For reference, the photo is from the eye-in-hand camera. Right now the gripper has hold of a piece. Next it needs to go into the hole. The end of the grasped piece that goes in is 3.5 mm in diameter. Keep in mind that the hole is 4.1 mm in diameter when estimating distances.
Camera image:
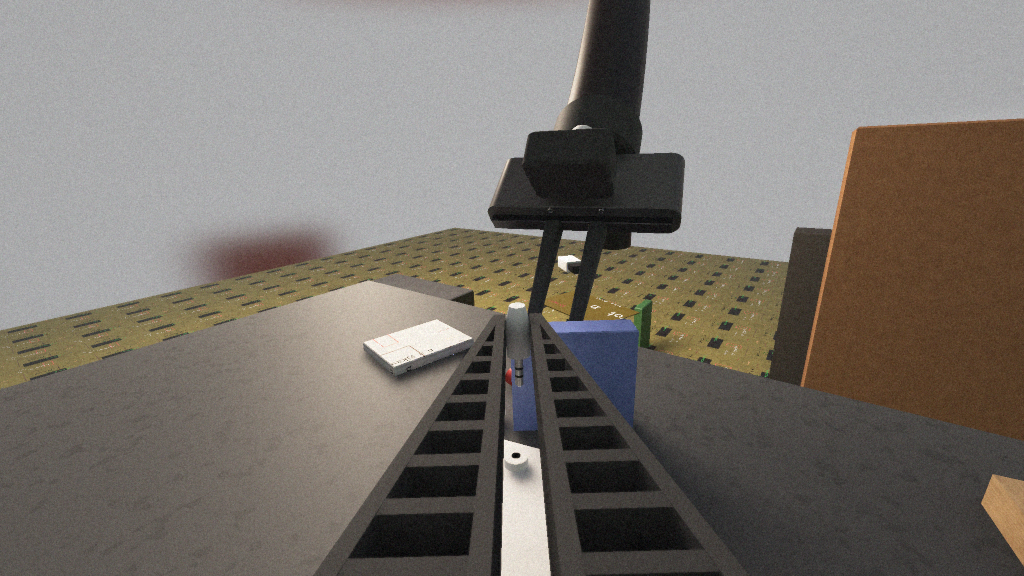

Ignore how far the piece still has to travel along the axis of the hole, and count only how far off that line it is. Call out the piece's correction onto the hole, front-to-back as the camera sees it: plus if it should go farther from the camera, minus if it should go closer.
-1.9 mm
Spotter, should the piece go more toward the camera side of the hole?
Yes
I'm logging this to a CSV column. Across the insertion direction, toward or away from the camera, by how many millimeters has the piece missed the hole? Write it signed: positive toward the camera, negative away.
-1.9
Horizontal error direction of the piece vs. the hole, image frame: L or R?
R
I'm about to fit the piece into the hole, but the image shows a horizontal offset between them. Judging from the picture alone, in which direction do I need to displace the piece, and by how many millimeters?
Left, 2.5 mm.
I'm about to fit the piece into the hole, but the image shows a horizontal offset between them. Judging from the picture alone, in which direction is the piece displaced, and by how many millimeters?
Right, 2.5 mm.
